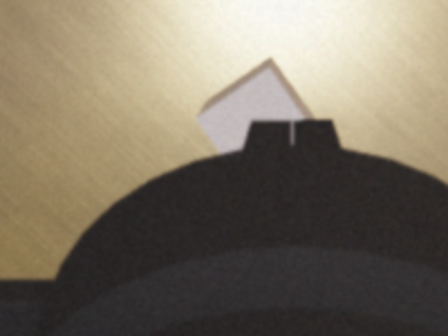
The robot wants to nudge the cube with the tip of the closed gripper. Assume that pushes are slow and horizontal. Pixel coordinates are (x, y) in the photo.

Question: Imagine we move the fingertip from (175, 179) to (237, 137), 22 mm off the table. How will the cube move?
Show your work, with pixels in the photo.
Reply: In the photo, it goes mostly right.
The center of mass is at (259, 119).
The push's line passes through the center of mass.
Pushing right, through the center of mass, slides it with almost no turn.
Answer: It slides along with almost no turn.
